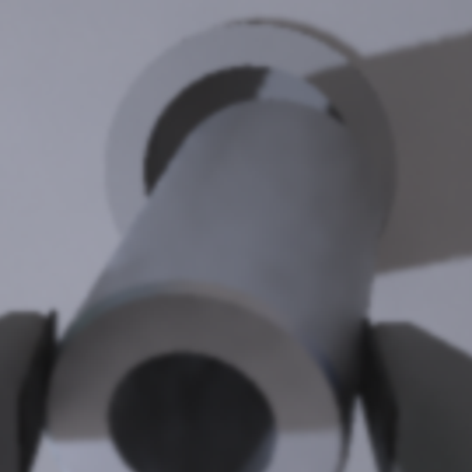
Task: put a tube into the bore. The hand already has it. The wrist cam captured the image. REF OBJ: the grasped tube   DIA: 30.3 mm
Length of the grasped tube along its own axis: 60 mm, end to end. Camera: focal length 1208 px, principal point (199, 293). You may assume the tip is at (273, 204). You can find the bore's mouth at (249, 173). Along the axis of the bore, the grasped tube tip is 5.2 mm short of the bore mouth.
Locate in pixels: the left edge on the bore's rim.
(143, 172)
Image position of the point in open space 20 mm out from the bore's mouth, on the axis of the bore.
(242, 194)
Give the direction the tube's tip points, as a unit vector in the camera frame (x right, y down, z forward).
[0.18, -0.42, 0.89]
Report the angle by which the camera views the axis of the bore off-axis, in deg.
8
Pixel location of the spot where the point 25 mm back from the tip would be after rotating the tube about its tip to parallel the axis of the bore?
(268, 237)
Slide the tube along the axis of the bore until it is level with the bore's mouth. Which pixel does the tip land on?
(273, 199)
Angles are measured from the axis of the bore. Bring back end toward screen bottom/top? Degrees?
Toward screen top, 12°
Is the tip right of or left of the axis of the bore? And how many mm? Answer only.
4 mm right
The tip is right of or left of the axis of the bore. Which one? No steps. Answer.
right
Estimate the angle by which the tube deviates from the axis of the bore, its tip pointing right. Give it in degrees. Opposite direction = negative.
+6
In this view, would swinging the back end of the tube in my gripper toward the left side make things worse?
Yes
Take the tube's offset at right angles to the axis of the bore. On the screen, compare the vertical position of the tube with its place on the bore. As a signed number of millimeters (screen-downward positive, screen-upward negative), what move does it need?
-4 mm
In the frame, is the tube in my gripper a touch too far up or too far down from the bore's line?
down
